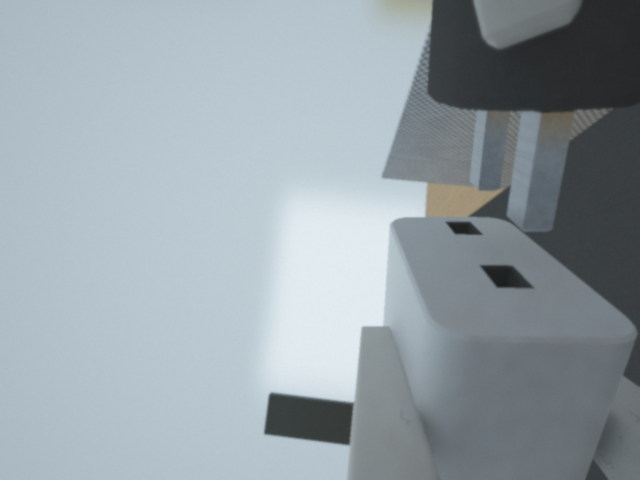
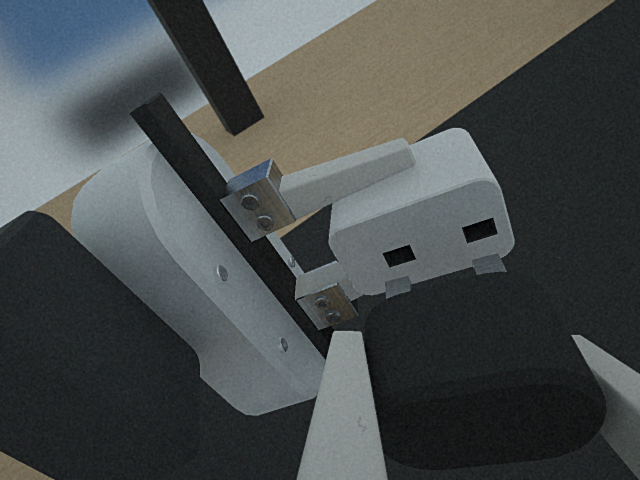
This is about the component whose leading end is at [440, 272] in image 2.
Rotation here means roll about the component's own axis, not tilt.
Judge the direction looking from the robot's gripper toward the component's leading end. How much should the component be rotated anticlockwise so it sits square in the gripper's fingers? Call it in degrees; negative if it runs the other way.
-23
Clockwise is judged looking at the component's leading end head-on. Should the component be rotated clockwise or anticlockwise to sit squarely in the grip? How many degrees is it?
anticlockwise, 23°
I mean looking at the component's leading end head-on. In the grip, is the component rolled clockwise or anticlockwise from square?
clockwise
